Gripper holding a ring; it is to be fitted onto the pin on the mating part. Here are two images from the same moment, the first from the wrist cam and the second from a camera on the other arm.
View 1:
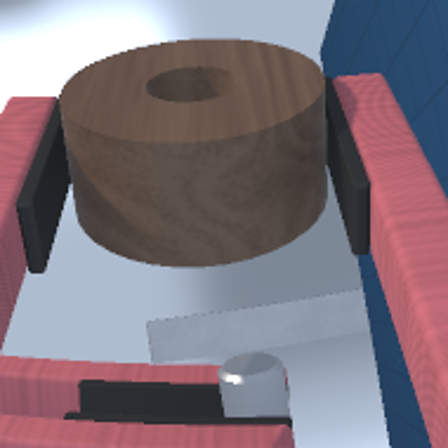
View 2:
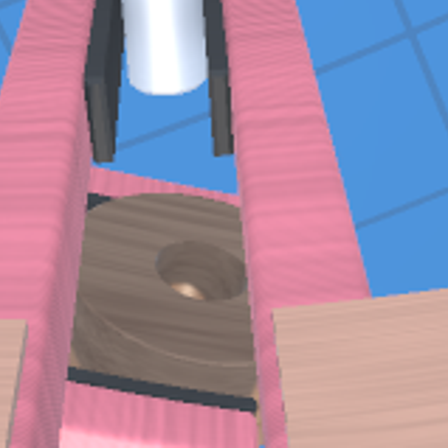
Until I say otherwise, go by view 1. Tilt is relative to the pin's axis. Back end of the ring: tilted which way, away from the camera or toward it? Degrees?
Toward the camera, 17°
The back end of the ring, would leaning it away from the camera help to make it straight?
Yes
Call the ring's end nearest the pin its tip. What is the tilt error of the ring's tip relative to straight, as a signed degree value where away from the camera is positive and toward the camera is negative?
+17°
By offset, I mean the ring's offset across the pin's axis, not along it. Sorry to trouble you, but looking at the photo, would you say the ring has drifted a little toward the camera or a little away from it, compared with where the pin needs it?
away
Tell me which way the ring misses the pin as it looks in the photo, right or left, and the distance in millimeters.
Left, 3.0 millimeters
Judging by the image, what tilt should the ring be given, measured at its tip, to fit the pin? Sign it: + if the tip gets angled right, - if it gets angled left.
4°
